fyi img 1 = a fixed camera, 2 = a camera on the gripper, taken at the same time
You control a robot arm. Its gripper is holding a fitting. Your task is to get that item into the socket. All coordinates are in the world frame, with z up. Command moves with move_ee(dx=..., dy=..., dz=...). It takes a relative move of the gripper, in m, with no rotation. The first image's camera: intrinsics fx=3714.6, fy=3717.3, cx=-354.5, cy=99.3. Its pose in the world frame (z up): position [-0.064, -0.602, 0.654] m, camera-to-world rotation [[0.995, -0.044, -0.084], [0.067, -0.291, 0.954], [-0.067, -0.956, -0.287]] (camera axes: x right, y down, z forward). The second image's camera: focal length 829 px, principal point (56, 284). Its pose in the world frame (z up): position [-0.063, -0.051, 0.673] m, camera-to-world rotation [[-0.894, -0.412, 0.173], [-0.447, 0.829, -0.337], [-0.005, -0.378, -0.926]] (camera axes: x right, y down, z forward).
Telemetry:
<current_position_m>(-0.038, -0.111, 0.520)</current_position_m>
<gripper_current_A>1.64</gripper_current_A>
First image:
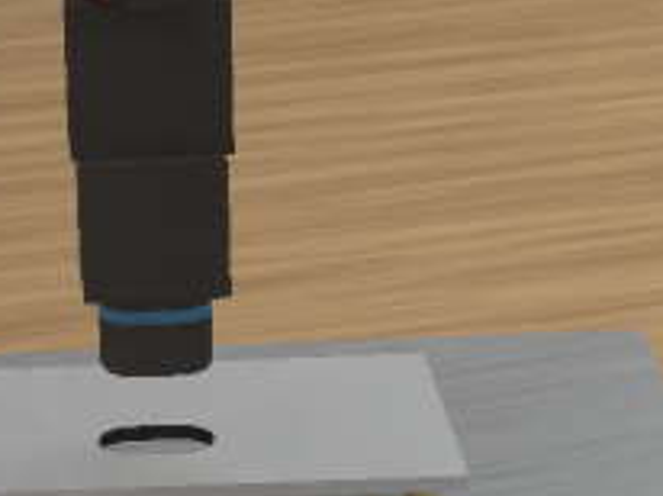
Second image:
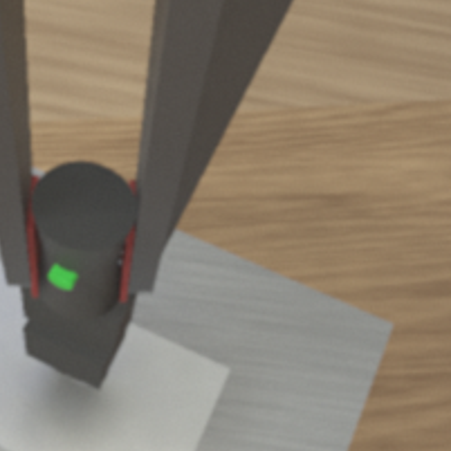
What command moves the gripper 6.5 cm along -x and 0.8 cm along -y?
move_ee(dx=-0.065, dy=-0.008, dz=0.000)
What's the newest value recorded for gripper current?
1.64 A
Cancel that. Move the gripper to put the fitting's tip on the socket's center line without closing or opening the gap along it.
move_ee(dx=0.000, dy=-0.003, dz=0.000)
